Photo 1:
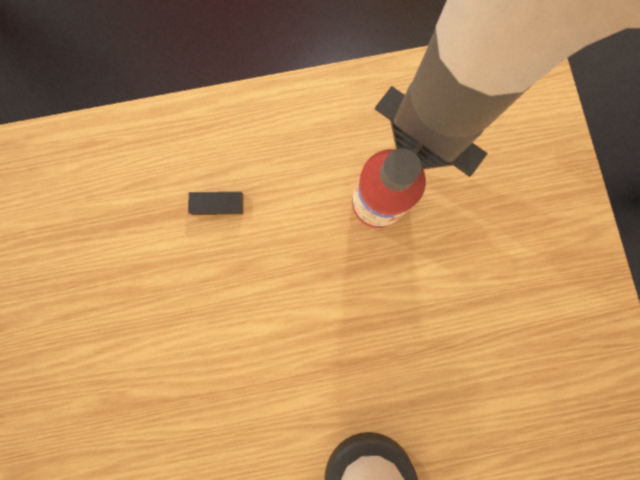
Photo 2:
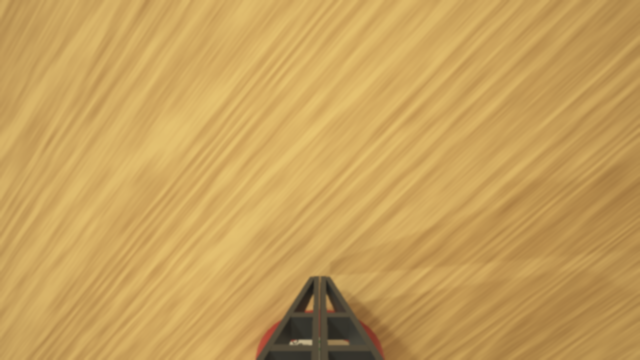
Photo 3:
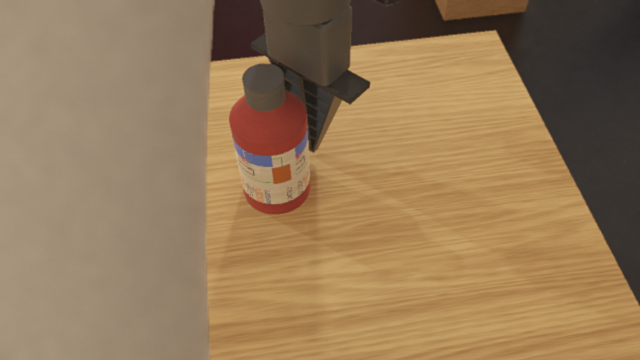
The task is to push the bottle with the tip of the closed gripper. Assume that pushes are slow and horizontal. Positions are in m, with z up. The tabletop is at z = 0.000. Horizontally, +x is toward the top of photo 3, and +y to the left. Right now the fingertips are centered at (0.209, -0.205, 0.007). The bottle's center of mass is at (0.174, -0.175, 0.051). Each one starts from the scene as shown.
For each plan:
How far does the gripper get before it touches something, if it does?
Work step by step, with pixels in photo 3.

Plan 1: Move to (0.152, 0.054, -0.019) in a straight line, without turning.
Path of the gripper's tip: (312, 149) to (6, 224)
Height above the table: 0.007 m to -0.019 m
After 0.012 m, a finger hits the bottle at (292, 93).
Answer: About 0.012 m

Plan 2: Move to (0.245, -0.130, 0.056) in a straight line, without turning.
Path of the gripper's tip: (312, 149) to (222, 79)
Height above the table: 0.007 m to 0.056 m
Nothing is in the way.
Answer: All the way
